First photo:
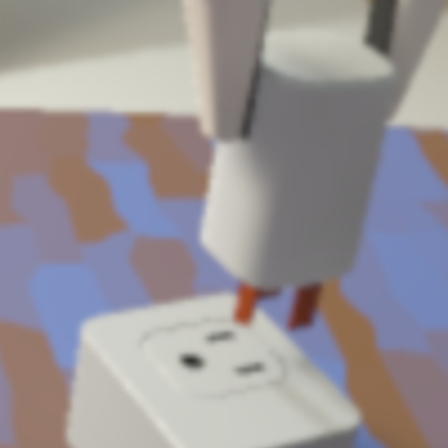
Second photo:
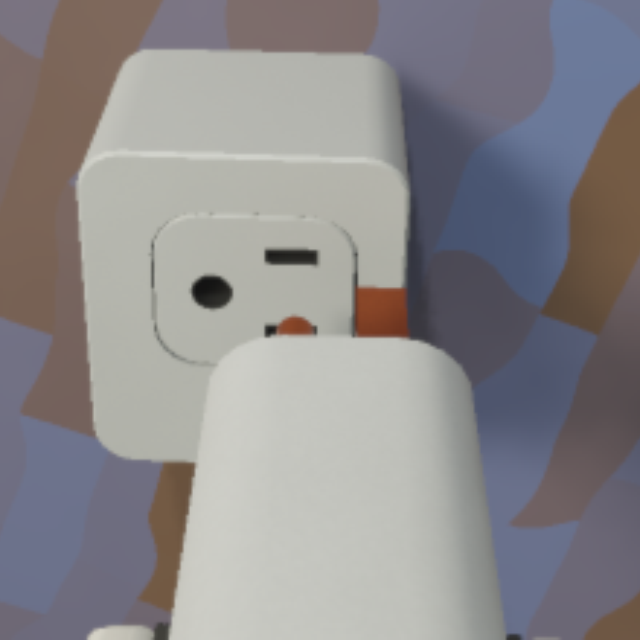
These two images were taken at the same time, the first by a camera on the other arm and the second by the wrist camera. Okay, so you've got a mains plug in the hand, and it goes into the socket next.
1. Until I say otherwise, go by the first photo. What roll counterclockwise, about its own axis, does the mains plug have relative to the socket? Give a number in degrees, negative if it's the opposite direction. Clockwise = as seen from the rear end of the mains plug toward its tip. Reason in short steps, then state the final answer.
Across its tip, its midline runs from (233, 323) to (294, 310)
Matched to the socket, that would run from (233, 322) to (294, 311)
So it's rolled about 1° counterclockwise
So: +1

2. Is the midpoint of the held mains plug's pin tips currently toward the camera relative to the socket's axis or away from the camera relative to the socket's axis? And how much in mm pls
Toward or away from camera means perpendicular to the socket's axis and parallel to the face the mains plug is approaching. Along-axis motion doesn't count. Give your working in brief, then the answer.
The first photo: tip at (264, 317), socket at (215, 356)
The second photo: tip at (340, 329), socket at (254, 293)
Let g be the gap along the axis, d the offset away from the first photo's camera, and s the offset to the right in the first photo
s ≈ 8.7 mm
In the first photo it looks 10.7 mm out along the axis: 0.83 g + 0.55 d - 0.01 s = 10.7
In the second photo it looks 3.2 mm out along the axis: 0.63 g - 0.65 d + 0.43 s = 3.2
Solving: g = 7.6 mm, d = 8.2 mm
So: Away, 8.2 mm

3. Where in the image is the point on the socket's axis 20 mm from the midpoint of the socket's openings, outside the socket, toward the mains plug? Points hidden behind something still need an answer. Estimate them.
(231, 278)

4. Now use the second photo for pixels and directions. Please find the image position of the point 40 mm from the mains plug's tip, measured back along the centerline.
(337, 604)

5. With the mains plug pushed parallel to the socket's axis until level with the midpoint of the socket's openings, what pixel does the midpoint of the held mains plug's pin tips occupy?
(340, 291)

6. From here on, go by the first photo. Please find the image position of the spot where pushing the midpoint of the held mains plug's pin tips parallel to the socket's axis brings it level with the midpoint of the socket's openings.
(257, 345)

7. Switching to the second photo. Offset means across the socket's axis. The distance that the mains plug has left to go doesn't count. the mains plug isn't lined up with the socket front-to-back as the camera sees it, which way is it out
forward, toward the camera
